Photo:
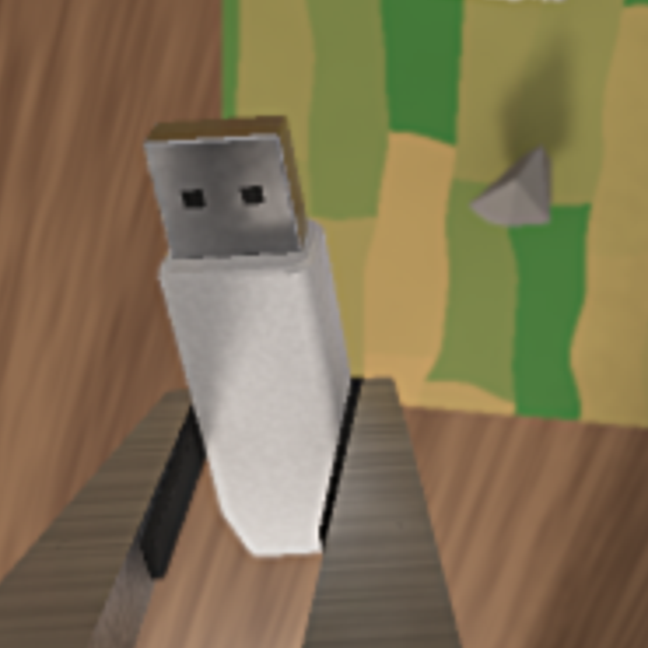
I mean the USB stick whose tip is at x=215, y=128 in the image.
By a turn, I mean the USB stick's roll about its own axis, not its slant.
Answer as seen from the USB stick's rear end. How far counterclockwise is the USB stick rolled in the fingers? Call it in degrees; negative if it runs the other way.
0
